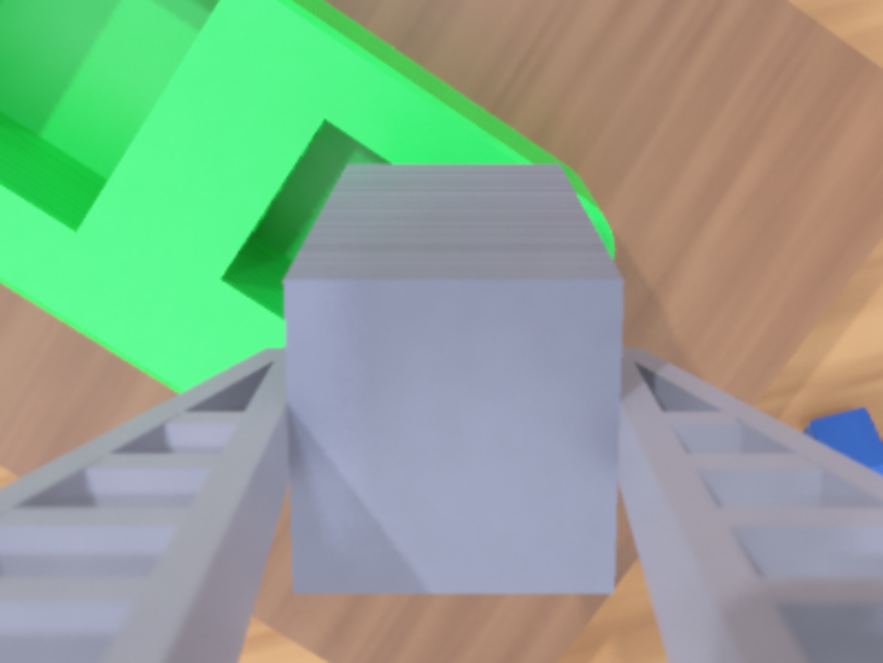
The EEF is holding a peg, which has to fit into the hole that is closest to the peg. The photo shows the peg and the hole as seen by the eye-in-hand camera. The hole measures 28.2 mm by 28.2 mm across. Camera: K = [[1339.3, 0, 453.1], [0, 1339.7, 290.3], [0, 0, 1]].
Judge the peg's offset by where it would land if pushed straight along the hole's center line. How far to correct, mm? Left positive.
14.4 mm
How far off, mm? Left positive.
-14.4 mm
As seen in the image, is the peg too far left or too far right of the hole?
Too far right
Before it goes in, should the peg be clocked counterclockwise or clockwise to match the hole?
clockwise
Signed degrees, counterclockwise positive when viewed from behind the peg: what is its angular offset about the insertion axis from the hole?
+34
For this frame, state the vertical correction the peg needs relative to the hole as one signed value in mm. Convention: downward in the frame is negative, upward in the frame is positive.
-1.5 mm
